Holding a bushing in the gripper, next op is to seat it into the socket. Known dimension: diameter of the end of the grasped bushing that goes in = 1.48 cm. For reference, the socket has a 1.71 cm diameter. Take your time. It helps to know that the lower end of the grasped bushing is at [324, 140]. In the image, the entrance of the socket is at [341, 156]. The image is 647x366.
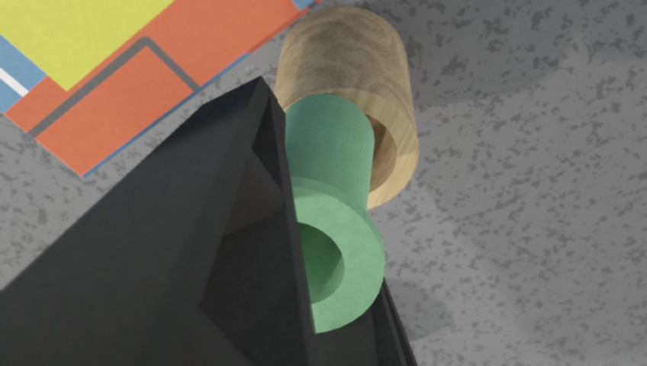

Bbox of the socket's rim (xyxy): [286, 109, 396, 199]
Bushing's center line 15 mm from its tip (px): [311, 190]
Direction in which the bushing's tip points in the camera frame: [0.12, -0.50, 0.86]
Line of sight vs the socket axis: 36°
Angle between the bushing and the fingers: 11°
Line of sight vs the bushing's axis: 27°
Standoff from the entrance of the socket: 1 mm
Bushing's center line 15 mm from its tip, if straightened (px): [321, 204]
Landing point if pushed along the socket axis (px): [325, 134]
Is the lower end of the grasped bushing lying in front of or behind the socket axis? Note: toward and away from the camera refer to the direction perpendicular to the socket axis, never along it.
In front
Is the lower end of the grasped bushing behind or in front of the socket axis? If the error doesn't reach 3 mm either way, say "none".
In front
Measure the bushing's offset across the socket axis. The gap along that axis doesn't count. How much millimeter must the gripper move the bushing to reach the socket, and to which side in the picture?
3 mm to the right
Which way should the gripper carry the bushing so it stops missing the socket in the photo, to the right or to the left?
It should carry it to the right.
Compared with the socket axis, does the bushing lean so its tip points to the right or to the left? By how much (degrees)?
5° right
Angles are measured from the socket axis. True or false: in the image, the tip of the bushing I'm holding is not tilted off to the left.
True
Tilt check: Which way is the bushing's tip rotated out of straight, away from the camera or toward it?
The tip is rotated 8° away from the camera.
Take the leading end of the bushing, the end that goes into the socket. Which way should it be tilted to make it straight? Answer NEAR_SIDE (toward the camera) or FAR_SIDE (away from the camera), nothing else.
NEAR_SIDE
